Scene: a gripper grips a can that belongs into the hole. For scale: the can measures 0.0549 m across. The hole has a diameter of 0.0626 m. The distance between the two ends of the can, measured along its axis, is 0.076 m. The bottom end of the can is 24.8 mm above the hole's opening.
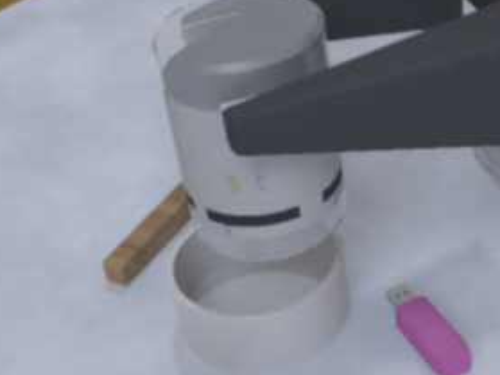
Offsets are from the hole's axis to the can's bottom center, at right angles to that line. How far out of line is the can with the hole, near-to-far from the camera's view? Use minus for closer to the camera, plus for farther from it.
-9.2 mm
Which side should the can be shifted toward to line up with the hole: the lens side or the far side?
the far side
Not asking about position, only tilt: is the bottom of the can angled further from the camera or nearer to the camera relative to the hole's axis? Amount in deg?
0 degrees
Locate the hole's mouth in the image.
(254, 256)
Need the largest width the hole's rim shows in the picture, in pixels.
165
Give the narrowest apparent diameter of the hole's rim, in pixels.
104
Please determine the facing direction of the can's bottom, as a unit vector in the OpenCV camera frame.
[0.11, 0.79, 0.60]
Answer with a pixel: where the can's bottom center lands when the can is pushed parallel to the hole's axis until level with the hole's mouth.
(279, 267)
